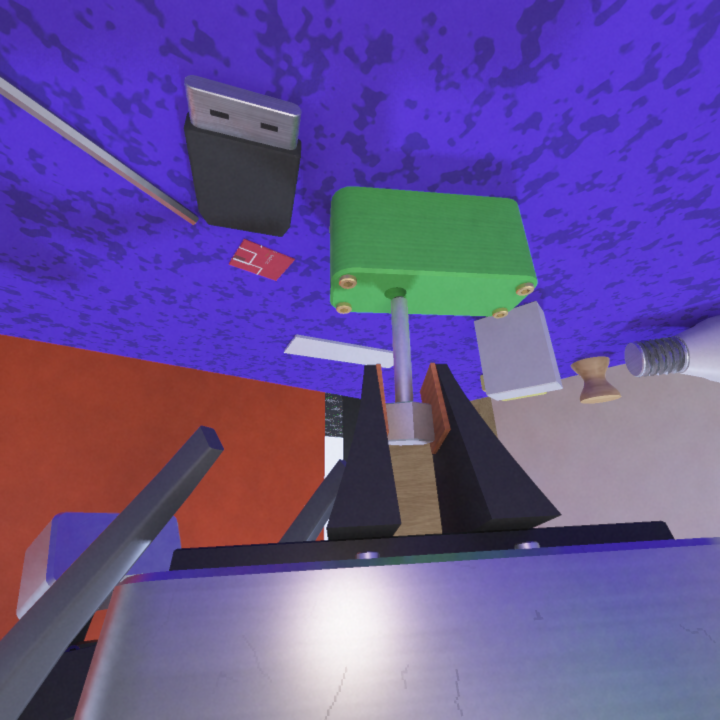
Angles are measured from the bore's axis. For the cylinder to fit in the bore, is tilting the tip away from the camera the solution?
Yes

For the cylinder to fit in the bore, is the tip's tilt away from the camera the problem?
No

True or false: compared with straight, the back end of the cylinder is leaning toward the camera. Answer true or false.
false

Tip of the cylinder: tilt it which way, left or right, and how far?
2° to the left

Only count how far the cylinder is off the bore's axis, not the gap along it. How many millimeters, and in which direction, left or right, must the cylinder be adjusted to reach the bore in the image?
1.1 mm, left

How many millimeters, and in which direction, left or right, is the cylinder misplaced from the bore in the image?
1.1 mm, right

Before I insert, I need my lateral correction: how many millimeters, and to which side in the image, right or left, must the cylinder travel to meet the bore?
1.1 mm, left

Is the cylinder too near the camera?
No

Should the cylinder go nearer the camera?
Yes

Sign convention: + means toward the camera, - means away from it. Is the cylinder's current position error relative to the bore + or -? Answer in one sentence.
The error is -.
